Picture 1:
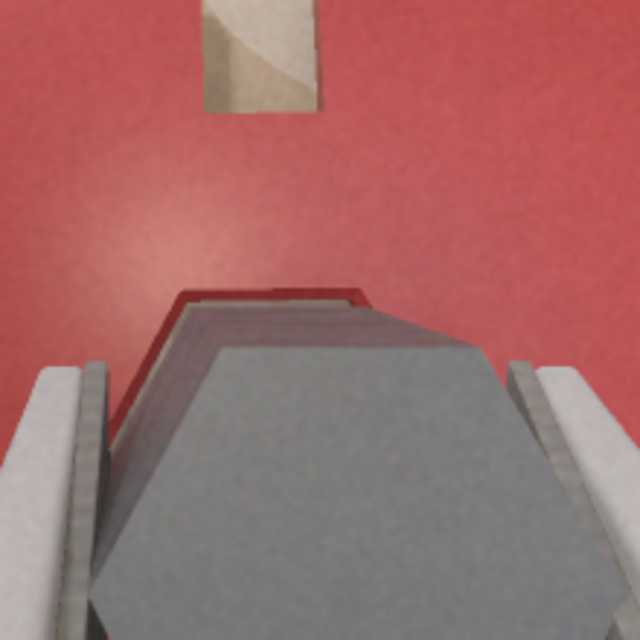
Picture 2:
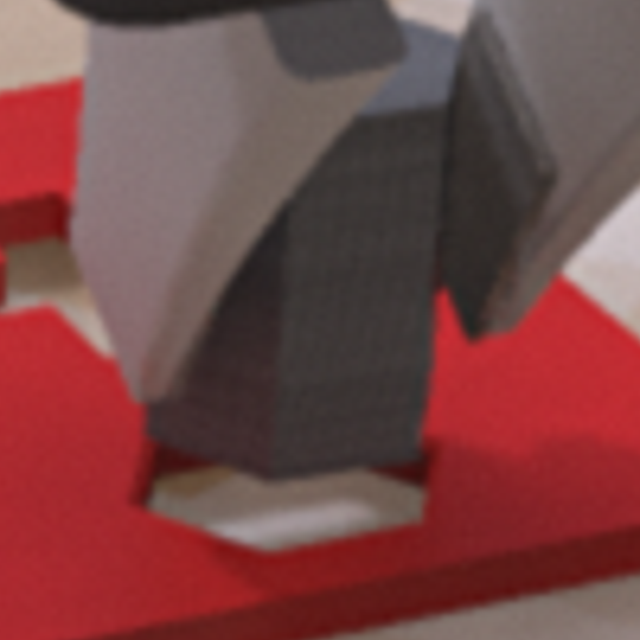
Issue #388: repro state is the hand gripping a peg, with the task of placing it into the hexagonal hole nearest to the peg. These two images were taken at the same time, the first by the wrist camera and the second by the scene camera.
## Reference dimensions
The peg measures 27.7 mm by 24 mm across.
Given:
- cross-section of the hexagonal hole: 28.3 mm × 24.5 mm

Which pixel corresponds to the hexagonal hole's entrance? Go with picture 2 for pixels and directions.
(286, 471)
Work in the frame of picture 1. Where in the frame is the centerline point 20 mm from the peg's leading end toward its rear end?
(319, 527)
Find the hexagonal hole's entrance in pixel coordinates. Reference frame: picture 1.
(275, 455)
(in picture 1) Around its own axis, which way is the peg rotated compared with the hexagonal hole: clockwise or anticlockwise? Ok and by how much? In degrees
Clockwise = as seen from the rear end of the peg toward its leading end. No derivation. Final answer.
0.9° clockwise
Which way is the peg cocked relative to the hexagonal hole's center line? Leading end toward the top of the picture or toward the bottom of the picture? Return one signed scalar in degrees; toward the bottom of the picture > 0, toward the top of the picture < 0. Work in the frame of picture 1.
-2.0
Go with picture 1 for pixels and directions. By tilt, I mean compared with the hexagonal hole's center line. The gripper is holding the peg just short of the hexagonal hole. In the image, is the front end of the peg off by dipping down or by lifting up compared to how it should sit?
up
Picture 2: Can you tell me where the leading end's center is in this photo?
(287, 411)
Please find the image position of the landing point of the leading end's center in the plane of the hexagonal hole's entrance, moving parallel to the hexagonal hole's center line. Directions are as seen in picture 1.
(275, 455)
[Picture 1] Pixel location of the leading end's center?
(281, 466)
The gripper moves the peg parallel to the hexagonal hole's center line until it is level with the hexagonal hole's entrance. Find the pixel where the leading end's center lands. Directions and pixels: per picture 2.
(286, 471)
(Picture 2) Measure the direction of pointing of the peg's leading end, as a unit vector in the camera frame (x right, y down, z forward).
[0.02, 0.85, 0.53]
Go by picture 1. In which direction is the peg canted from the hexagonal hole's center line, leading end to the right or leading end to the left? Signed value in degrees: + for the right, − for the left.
-1.8
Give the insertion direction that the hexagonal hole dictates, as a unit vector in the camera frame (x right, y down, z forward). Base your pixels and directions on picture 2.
[0.06, 0.86, 0.51]
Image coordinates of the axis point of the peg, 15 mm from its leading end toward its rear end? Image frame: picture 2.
(298, 258)
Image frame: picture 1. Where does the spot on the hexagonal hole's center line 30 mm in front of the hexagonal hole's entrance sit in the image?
(315, 529)
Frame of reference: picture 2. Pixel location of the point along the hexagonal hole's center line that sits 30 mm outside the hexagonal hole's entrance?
(293, 160)
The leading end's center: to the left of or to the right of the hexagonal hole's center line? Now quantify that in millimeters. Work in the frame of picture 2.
0.0 mm
